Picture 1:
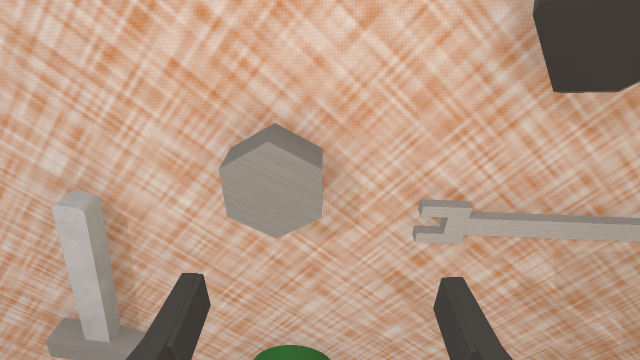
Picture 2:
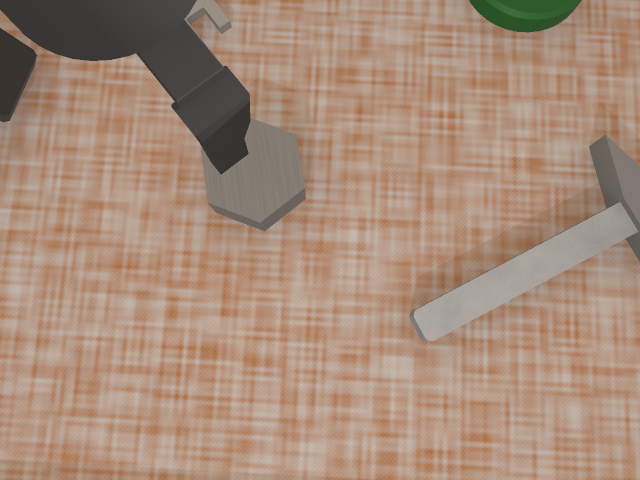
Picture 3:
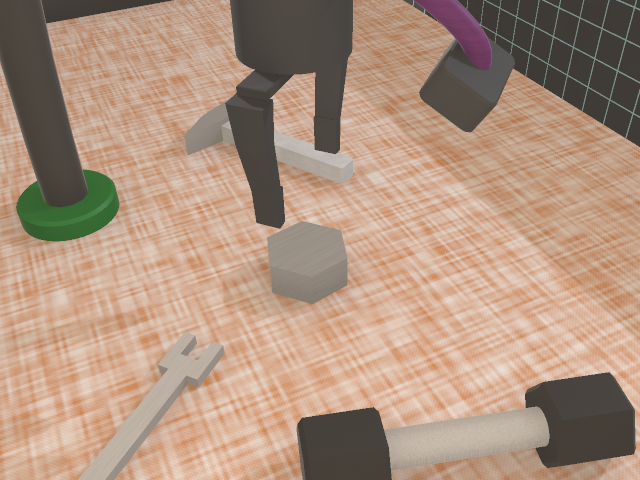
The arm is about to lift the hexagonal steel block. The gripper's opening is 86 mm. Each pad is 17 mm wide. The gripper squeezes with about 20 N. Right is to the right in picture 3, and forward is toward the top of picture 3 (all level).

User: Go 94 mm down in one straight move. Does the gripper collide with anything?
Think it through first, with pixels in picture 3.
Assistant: Path of the gripper's tip: [301, 183] to [306, 283]
Height above the table: 116 mm to 22 mm
After 87 mm, a finger hits the hexagonal steel block at [336, 245].
Answer: Yes
